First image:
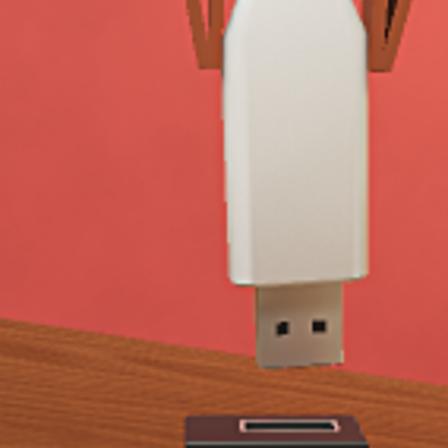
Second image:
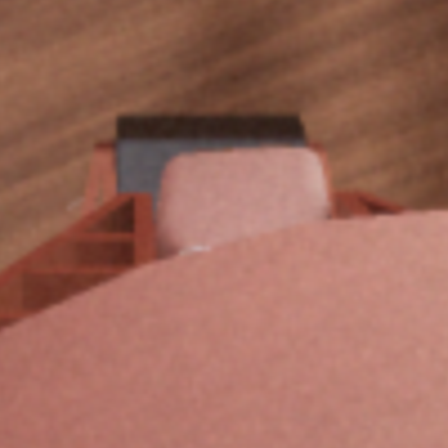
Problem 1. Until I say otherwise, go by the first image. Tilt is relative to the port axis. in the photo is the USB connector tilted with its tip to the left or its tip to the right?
right
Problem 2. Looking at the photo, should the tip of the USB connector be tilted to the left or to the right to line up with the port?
To the left.
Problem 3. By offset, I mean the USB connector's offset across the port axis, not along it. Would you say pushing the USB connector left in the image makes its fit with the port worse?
No
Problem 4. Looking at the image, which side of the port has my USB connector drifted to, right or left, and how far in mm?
Right, 1.2 mm
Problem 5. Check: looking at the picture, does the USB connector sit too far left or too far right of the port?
Too far right
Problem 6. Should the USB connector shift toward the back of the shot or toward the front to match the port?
Toward the front
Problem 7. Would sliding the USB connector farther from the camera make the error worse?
Yes
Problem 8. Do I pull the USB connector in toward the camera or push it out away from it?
Pull it in toward the camera, 4.5 mm.
